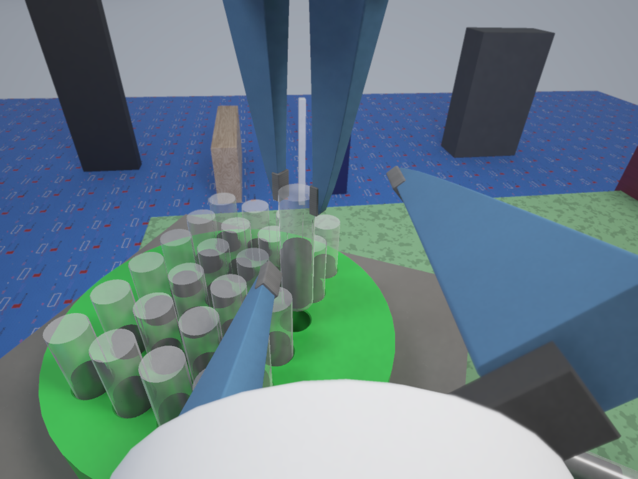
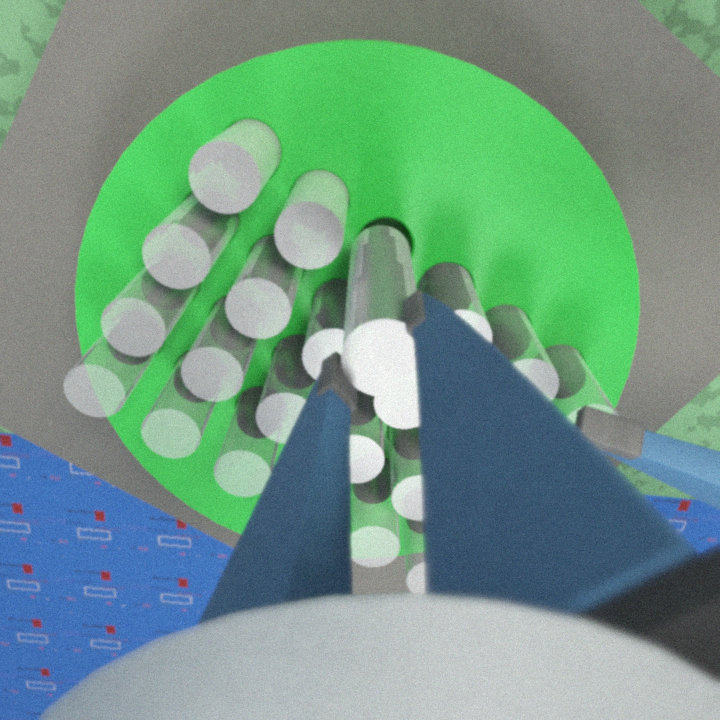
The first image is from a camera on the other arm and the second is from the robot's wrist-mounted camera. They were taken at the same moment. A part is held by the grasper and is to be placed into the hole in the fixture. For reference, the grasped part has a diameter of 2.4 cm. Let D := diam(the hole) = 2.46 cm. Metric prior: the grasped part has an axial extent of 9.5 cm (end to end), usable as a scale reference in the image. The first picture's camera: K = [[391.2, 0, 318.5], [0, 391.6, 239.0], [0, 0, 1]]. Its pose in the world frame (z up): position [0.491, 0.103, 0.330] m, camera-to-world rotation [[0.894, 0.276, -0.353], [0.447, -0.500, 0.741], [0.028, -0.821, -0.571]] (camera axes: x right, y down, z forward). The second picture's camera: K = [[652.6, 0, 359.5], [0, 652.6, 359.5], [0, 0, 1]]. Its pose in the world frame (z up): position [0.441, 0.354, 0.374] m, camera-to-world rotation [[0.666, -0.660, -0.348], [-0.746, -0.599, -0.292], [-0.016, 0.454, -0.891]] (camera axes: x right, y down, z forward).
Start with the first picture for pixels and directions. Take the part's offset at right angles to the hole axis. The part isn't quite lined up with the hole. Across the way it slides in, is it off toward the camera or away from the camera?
away
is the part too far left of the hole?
no
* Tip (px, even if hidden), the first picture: [297, 301]
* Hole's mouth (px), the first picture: [295, 319]
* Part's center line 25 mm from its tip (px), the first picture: [297, 276]
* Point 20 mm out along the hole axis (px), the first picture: [294, 301]
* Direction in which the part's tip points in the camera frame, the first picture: [-0.03, 0.82, 0.57]
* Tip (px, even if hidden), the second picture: [380, 253]
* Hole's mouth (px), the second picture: [384, 246]
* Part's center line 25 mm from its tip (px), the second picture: [381, 274]
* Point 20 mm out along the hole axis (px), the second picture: [385, 261]
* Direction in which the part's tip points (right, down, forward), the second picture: [0.02, -0.45, 0.89]
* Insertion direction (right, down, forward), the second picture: [0.02, -0.45, 0.89]
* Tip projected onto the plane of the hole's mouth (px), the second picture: [379, 241]
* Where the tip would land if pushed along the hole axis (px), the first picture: [297, 317]
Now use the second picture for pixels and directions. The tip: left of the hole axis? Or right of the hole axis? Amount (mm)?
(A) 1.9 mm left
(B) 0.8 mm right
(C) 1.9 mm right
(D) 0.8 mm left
A
